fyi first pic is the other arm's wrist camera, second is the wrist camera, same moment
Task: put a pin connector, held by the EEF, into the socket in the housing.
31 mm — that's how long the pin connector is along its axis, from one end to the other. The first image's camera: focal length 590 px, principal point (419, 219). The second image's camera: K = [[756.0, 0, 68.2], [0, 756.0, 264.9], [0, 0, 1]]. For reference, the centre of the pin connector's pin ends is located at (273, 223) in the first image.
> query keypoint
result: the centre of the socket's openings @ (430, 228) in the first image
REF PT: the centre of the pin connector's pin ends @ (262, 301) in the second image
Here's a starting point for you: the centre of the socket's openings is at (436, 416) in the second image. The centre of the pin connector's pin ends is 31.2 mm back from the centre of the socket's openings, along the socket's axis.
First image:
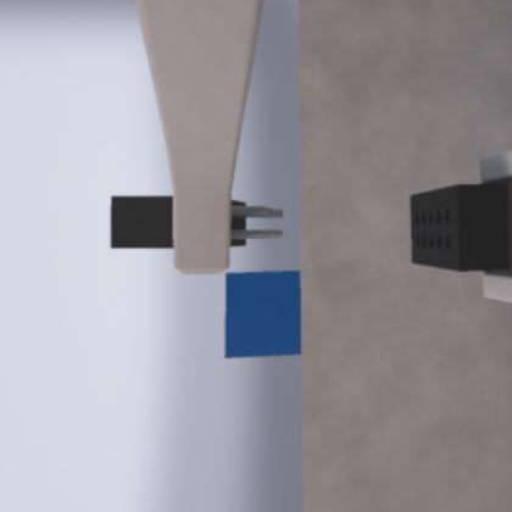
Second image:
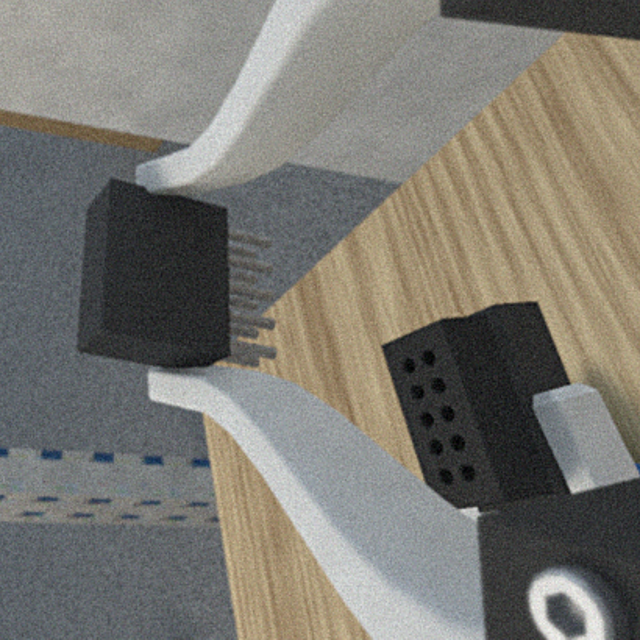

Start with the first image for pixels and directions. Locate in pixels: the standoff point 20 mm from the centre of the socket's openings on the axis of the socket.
(336, 231)

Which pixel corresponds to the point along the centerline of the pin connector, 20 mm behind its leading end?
(187, 223)

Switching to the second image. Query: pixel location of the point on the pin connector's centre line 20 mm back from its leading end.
(157, 278)

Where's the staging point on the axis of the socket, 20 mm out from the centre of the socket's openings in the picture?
(346, 429)

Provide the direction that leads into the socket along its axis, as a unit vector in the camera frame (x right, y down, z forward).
[0.94, -0.03, 0.35]

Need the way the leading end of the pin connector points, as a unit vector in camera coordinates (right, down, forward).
[0.94, 0.21, 0.27]

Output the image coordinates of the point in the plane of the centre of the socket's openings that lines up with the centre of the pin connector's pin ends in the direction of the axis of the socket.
(404, 293)

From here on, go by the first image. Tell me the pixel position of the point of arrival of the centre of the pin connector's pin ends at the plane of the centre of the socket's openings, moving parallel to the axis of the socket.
(402, 220)

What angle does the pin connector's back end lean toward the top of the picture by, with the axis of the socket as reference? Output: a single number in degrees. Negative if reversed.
1

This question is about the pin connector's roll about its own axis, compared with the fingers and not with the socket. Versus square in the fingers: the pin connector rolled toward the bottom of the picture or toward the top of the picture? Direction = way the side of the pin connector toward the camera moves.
up

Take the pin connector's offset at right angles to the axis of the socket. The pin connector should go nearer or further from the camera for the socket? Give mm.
Nearer, 23 mm.

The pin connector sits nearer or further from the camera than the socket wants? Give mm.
Further, 23 mm.

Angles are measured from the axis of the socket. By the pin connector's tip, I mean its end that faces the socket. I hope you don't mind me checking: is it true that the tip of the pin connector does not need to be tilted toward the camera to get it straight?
Yes

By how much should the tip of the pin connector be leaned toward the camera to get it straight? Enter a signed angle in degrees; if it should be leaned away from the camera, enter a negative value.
-14°
